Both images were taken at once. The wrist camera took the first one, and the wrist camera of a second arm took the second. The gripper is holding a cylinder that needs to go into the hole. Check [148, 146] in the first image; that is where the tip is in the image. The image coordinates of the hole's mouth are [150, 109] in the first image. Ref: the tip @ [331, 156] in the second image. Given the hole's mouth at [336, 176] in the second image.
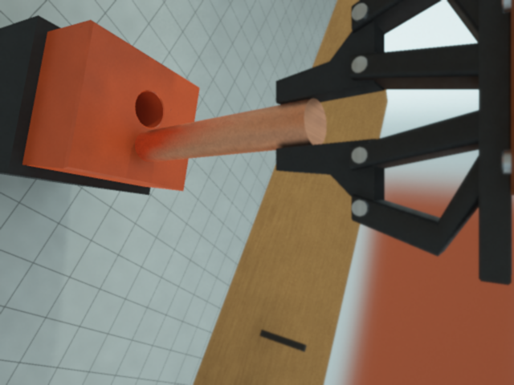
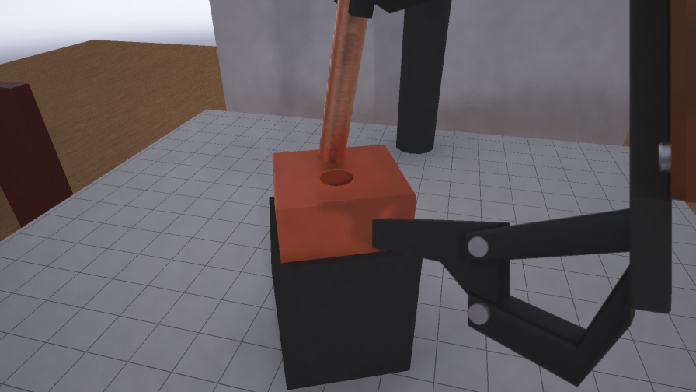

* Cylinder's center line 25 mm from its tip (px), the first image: [180, 142]
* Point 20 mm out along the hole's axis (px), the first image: [179, 108]
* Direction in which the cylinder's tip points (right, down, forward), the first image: [-0.79, 0.00, 0.62]
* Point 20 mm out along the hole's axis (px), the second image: [335, 144]
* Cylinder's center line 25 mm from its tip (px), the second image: [337, 117]
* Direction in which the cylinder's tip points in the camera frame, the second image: [-0.15, 0.82, 0.55]
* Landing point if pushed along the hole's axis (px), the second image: [331, 161]
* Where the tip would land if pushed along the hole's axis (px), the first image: [144, 146]

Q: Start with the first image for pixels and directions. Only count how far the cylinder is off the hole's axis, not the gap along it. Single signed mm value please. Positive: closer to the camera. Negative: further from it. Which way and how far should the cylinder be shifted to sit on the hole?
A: -5.8

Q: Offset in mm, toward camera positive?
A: 5.8 mm

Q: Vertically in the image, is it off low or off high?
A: Low

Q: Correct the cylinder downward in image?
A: No

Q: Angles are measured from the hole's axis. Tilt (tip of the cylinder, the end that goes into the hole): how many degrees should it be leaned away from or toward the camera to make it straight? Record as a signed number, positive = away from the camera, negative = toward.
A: -7°

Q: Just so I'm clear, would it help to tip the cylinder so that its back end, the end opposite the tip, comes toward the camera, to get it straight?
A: No

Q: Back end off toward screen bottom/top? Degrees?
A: Toward screen top, 6°
